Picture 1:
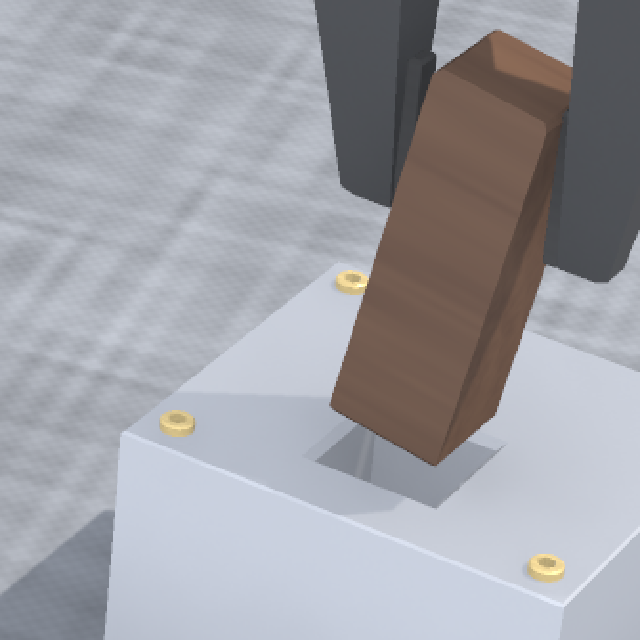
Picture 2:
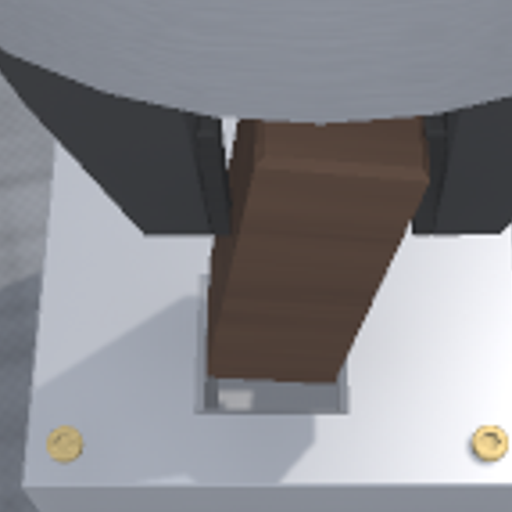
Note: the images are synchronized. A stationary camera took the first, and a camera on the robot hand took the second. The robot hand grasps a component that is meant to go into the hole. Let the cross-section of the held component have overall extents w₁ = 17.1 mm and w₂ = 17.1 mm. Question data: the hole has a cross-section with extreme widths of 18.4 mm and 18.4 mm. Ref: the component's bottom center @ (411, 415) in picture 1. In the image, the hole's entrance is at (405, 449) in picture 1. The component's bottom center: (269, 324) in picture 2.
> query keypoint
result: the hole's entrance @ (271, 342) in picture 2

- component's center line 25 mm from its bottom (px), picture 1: (459, 266)
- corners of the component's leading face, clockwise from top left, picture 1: (336, 411), (390, 366), (485, 419), (431, 465)
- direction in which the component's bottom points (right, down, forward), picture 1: [-0.25, 0.81, 0.54]
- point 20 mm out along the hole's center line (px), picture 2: (266, 281)
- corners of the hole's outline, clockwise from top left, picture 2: (207, 281), (337, 281), (339, 405), (203, 406)
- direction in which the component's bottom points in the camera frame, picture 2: [-0.14, 0.46, 0.88]
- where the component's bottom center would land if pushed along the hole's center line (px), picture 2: (271, 338)
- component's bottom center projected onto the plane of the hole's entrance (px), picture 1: (407, 447)
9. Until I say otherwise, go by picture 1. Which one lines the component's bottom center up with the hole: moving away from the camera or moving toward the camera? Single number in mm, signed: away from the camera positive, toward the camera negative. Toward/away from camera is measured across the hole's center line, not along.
-0.6
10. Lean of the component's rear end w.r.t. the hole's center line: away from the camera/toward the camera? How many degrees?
3.0 degrees toward
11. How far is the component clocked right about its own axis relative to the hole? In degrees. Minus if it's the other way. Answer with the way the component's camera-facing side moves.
-0.2
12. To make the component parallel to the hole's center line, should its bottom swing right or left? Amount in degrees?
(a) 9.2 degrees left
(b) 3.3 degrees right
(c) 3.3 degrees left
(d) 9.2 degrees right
d
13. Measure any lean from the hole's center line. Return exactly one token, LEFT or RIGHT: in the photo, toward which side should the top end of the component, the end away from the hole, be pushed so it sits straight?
LEFT
